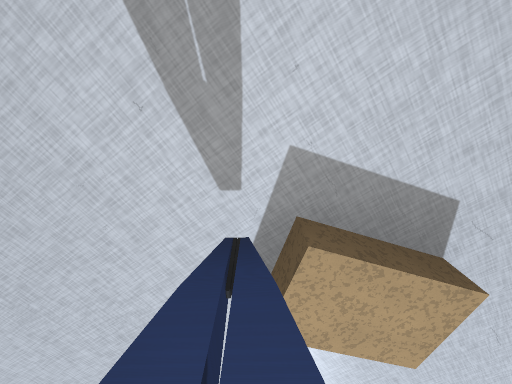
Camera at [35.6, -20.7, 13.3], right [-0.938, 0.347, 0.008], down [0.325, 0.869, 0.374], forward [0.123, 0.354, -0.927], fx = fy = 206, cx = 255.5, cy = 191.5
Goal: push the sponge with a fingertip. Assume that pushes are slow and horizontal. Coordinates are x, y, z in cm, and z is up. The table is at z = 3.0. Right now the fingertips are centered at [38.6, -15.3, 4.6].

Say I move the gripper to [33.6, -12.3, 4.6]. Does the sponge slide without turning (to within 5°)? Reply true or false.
false

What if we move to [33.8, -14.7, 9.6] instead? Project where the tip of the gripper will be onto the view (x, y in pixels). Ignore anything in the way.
[402, 316]
